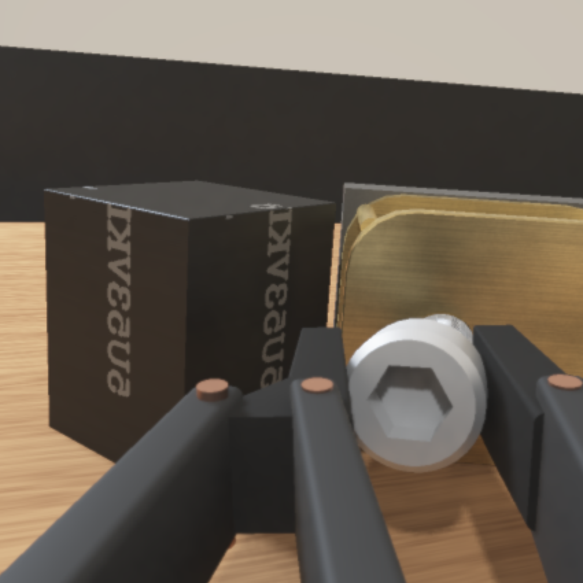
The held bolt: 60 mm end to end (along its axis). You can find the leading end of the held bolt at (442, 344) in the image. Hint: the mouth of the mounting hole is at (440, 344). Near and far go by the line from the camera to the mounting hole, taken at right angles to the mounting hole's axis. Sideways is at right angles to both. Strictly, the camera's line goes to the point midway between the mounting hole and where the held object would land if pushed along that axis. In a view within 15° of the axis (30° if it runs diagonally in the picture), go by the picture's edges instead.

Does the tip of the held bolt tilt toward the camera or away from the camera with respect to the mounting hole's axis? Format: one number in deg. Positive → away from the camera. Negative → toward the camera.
14.3

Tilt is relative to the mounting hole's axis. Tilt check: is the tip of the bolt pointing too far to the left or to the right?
right

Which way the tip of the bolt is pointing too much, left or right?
It points too much to the right.
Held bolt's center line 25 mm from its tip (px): (431, 363)
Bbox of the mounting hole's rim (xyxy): [406, 312, 473, 375]
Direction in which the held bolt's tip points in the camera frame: [0.29, -0.07, 0.95]
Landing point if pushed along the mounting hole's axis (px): (440, 340)
